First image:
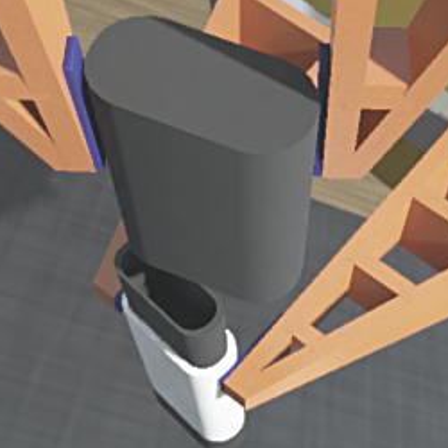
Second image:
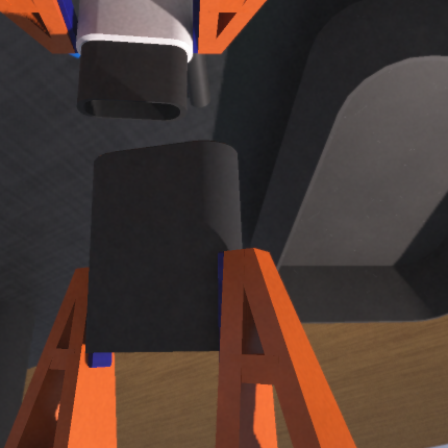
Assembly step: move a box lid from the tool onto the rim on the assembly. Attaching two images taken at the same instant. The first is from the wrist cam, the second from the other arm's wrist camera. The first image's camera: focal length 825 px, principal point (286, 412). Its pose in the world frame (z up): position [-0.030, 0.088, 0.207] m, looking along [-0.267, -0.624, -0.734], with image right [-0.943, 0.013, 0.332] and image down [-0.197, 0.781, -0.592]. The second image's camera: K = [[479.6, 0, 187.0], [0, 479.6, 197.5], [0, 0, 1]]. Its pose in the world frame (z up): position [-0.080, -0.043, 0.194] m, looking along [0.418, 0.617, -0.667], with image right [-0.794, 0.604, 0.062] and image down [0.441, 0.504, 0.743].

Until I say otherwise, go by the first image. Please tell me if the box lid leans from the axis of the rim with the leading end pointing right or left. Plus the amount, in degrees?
left, 2 deg
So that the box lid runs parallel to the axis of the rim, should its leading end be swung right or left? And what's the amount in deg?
right, 2 deg
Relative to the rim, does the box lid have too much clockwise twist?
No.
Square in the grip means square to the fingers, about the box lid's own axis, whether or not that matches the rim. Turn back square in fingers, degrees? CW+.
-21°
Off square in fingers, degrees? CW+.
+21°
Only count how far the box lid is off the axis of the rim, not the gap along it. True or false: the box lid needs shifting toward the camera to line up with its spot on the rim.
False
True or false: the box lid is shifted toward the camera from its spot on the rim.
True
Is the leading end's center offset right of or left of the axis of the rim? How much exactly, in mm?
right, 7.5 mm
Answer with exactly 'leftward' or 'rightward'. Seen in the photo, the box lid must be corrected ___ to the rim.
leftward
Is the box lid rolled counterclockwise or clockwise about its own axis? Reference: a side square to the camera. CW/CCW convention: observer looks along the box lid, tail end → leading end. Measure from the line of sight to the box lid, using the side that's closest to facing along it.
clockwise
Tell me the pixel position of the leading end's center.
(215, 247)
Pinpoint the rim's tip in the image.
(168, 285)
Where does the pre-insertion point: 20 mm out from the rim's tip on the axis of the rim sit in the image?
(147, 206)
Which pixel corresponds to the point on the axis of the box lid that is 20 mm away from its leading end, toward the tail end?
(207, 151)
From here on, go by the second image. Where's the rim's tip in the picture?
(132, 110)
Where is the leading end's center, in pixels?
(164, 159)
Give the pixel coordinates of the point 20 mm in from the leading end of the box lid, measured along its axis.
(164, 279)
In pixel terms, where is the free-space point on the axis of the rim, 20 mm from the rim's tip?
(127, 216)
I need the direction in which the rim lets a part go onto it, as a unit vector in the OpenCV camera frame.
[0.01, -0.96, 0.28]
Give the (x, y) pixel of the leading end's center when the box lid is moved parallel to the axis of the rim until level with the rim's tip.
(165, 98)
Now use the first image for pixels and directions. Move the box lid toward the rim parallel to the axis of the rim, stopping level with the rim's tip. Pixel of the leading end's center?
(220, 288)
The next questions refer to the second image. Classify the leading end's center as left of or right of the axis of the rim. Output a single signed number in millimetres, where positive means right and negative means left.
+5.9
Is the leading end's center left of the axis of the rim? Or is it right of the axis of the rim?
right
